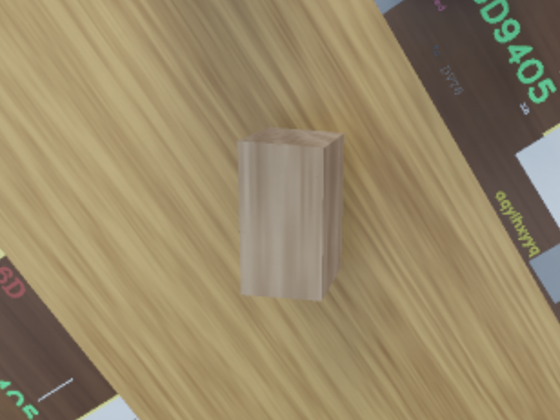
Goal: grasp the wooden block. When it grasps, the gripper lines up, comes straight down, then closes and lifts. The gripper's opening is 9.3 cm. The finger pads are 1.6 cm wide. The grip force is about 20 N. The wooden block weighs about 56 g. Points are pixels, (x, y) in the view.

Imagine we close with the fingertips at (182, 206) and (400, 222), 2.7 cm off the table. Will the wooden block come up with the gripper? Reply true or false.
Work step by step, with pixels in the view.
Way in: clear.
The fingers overlap it by 1.7 cm from their tips.
Width at the pads: 3.3 cm
Once gripped, the pads press on it head-on.
Weight: about 56 g
Center of mass: (294, 210), 0.1 cm horizontally from the middle of where it's gripped
The pads can hold that.
Answer: true
